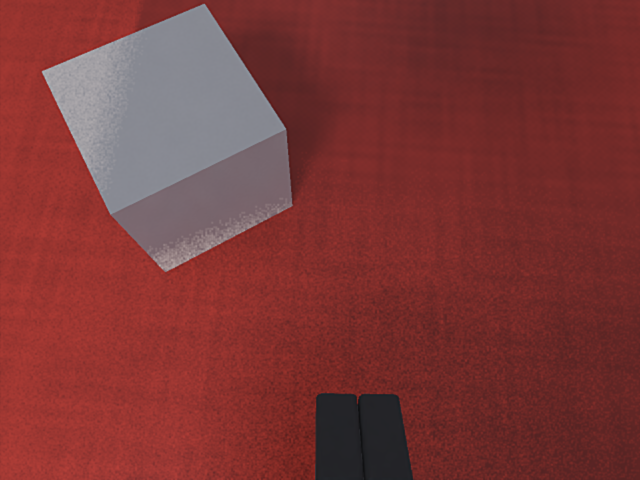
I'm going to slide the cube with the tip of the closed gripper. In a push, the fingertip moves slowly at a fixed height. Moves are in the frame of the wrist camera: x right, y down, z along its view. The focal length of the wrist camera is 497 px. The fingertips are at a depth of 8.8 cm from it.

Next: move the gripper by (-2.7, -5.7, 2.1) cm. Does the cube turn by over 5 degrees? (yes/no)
yes

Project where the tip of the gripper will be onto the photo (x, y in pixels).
(224, 113)

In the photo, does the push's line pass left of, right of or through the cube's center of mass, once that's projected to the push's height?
Right of it
